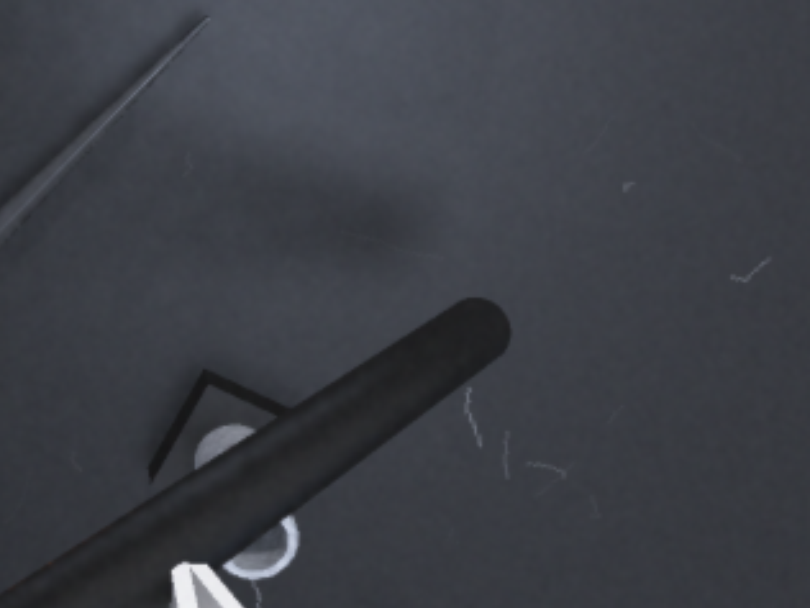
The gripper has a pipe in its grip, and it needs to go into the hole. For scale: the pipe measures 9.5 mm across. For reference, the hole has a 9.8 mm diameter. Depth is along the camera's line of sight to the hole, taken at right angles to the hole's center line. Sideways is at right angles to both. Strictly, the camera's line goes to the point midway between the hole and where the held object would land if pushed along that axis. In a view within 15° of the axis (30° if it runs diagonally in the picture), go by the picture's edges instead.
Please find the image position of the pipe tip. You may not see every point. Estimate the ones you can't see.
(477,330)

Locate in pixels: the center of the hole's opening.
(256,542)

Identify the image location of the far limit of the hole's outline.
(269,568)

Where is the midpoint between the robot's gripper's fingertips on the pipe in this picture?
(58,588)

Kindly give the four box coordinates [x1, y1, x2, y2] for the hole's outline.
[223, 513, 288, 571]

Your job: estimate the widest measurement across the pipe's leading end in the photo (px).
69

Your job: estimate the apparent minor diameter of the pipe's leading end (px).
63

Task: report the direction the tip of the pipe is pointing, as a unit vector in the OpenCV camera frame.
[0.57, -0.26, 0.78]

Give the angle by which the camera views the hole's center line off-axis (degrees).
29

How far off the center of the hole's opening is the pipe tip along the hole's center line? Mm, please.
3 mm

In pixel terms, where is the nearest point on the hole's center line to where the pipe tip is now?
(258,551)

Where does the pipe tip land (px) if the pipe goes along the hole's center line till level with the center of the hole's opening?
(472,323)

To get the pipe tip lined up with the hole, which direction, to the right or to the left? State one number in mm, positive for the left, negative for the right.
41

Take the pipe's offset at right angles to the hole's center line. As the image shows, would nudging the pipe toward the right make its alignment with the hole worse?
Yes

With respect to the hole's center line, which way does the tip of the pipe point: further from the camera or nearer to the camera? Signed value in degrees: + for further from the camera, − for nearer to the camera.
20

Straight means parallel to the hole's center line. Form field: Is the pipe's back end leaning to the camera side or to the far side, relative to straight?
The back end leans 20° to the camera side.

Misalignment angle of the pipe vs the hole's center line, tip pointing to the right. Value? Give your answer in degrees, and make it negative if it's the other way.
29

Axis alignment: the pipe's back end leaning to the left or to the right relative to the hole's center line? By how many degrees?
29 degrees left

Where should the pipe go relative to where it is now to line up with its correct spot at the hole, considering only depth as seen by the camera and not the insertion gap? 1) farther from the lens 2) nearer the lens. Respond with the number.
1
